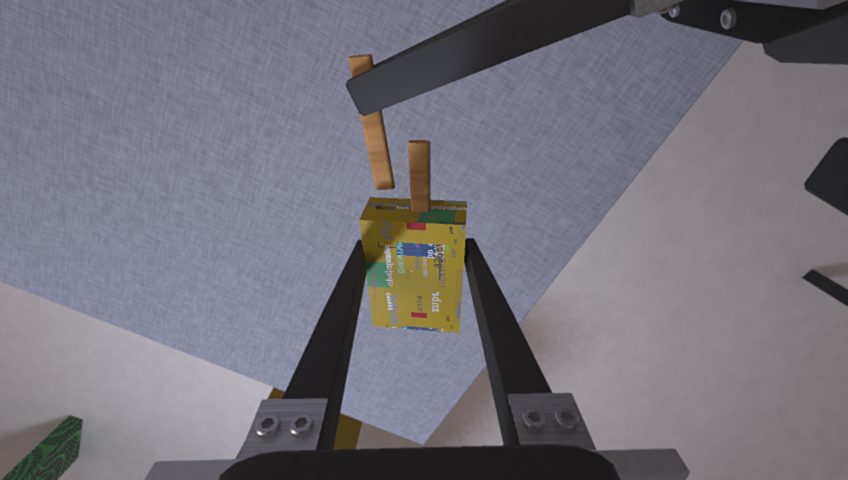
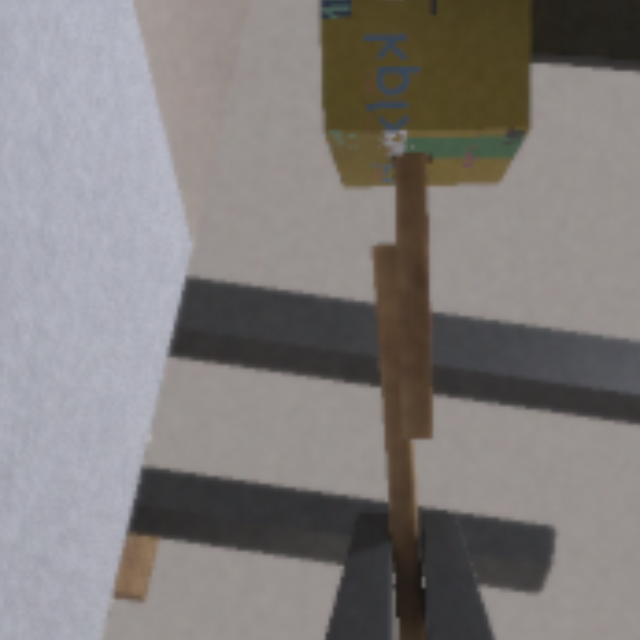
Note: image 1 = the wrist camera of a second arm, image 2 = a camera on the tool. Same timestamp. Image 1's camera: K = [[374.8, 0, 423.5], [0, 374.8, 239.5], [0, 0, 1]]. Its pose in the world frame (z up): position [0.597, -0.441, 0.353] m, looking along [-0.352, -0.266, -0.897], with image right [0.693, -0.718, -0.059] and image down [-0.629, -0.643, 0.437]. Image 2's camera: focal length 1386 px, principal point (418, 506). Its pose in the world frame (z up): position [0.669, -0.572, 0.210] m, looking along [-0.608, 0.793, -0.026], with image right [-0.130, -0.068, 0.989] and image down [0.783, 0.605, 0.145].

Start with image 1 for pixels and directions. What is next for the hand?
Tilt the grasped part's back end 5.7° right, pivoting on its tip. Move the grasped part 3.1 mm closer to the camera. Then push it straight in.
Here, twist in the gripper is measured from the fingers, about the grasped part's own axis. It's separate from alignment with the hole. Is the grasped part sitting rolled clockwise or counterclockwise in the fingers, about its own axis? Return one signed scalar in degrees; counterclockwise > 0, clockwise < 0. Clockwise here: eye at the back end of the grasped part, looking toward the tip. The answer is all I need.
-0.1
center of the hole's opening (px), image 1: (386, 207)
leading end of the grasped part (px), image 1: (385, 187)
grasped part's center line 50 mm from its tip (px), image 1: (361, 64)
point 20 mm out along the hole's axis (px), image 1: (383, 164)
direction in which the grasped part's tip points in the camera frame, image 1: [0.11, 0.79, 0.60]
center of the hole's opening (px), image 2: (409, 176)
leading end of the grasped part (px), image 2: (386, 244)
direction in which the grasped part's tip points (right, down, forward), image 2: [-0.06, -0.98, -0.20]
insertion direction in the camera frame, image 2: [-0.02, -0.99, -0.11]
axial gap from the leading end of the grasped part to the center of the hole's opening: 7.9 mm
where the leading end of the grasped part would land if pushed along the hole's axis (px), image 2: (384, 177)
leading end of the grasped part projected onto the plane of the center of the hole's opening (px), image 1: (386, 203)
